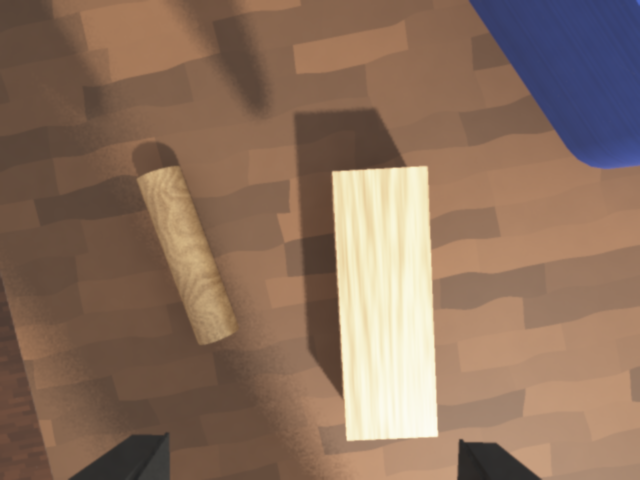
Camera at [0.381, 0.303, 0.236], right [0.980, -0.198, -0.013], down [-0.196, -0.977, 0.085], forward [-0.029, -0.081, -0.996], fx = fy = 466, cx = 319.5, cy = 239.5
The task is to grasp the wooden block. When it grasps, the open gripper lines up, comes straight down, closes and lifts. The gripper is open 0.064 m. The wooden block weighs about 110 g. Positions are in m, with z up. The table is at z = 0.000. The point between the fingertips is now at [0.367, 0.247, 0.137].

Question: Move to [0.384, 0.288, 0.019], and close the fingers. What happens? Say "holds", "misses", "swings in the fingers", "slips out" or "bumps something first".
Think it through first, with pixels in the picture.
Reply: Open fingertips: [270, 228] and [407, 231]
Their height above the table: 0.019 m
Way in: a finger hits the wooden block at [415, 249].
Answer: bumps something first

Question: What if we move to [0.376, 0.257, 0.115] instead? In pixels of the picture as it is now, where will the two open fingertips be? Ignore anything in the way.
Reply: [219, 371] and [459, 376]

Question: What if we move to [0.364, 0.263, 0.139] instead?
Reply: [134, 397] and [431, 403]
